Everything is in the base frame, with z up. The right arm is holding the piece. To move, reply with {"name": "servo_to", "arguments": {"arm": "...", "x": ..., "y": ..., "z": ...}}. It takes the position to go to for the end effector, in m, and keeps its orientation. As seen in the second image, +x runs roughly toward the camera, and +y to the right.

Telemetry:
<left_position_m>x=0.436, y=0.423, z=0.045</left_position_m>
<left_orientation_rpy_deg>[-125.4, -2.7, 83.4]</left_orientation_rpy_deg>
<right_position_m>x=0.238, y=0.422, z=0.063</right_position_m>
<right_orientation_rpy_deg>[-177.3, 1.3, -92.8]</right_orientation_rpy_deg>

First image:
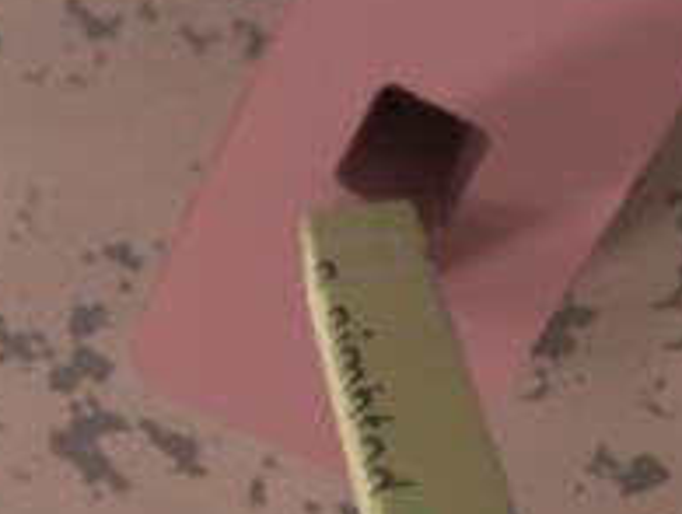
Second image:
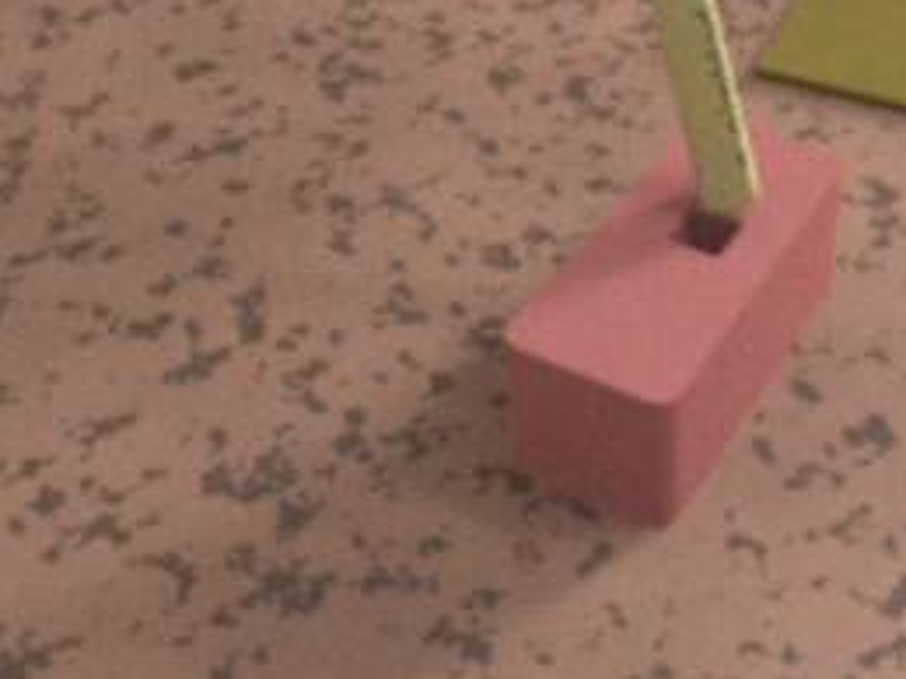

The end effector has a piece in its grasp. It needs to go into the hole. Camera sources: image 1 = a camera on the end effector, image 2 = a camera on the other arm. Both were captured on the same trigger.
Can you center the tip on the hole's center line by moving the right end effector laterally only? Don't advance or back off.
{"name": "servo_to", "arguments": {"arm": "right", "x": 0.246, "y": 0.417, "z": 0.063}}
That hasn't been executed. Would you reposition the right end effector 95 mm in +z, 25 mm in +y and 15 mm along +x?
{"name": "servo_to", "arguments": {"arm": "right", "x": 0.253, "y": 0.447, "z": 0.158}}
